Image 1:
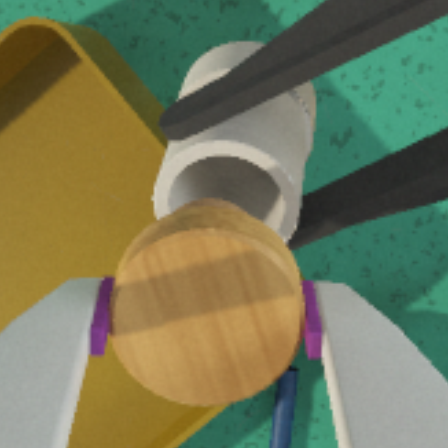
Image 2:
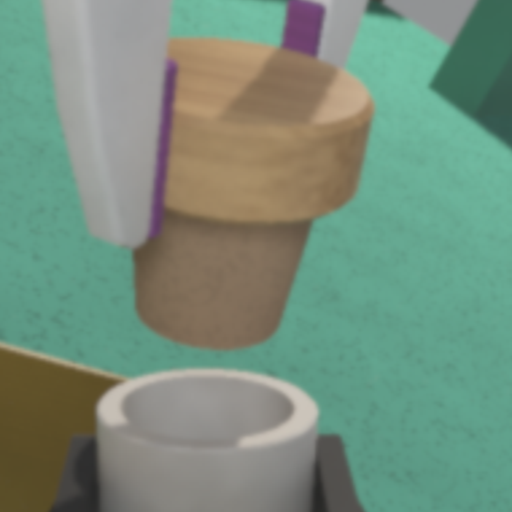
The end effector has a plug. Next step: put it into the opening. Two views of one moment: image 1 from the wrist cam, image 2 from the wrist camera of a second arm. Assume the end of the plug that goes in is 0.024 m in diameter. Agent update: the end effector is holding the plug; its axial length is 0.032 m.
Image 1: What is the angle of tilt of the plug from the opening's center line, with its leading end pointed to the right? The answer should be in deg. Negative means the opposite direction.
-5

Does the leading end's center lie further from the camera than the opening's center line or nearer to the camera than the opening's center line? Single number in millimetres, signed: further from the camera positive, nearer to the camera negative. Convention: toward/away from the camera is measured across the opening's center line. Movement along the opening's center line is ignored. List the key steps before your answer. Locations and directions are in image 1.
Image 1: leading end at (209, 245), opening at (225, 206)
Image 2: leading end at (207, 312), opening at (207, 405)
Let g be the gap along the axis, d the offset away from image 1's camera, and s the offset to the right in image 1
s ≈ -1.6 mm
In image 1 it looks 8.3 mm out along the axis: 0.55 g + 0.84 d + 0.01 s = 8.3
In image 2 it looks 12.8 mm out along the axis: 0.93 g + 0.24 d - 0.28 s = 12.8
Solving: g = 12.9 mm, d = 1.4 mm
=> 1.4

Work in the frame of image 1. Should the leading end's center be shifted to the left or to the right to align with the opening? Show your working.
Leading end at (209, 245), opening at (225, 206)
Gap along the axis ≈ 12.9 mm
Pushed straight in, it lands at (217, 210)
Its miss has a component of 7.5 px to the left
Scale that way ≈ 4.76 px/mm
Offset = 7.5 / 4.76 = 1.6 mm
=> Right

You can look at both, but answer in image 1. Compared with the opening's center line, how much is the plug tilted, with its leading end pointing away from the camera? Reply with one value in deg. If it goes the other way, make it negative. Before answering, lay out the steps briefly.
If it were straight, the plug would be seen about 36° from end-on
It's seen about 24° from end-on
Its rear end leans 36 - 24 = 12° nearer to the camera, so its leading end points further from the camera
=> 12
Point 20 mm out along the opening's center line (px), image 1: (213, 262)
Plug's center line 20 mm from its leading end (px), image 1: (208, 290)
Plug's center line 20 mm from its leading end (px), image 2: (226, 173)
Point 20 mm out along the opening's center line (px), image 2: (208, 265)
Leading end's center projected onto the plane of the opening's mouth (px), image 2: (206, 400)
